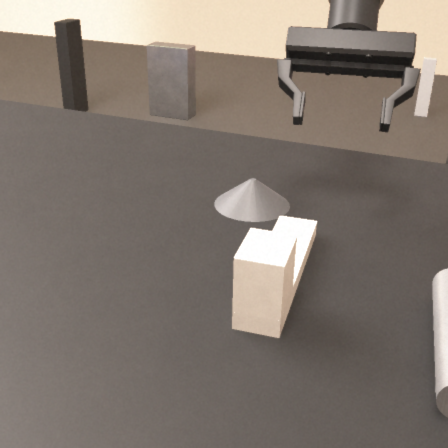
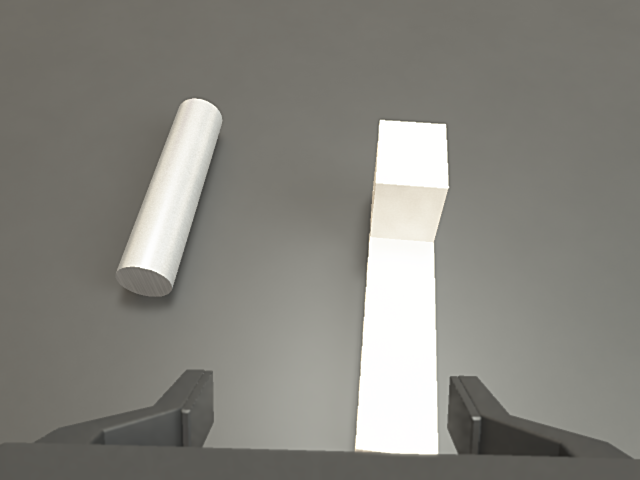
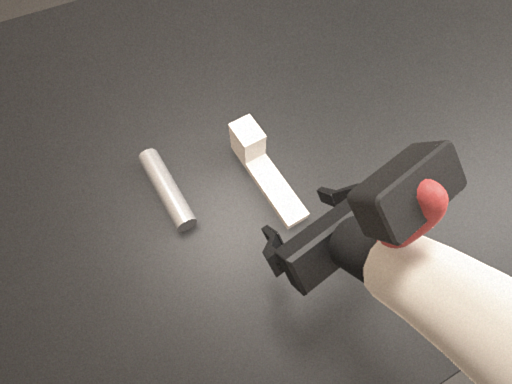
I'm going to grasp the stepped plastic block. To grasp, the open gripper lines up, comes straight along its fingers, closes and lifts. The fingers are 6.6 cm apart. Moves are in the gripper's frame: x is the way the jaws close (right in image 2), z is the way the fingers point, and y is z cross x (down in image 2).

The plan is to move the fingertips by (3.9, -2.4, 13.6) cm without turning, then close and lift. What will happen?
The fingers miss it, and close on air.

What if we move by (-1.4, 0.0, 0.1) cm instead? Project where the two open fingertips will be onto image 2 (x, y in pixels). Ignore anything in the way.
(165, 394) and (397, 399)

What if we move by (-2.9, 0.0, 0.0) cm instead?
(112, 393) and (344, 399)

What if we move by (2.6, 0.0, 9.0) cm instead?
(316, 310) and (465, 313)

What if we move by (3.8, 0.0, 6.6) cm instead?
(345, 326) and (510, 330)

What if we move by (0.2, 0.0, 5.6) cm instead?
(252, 333) and (423, 337)
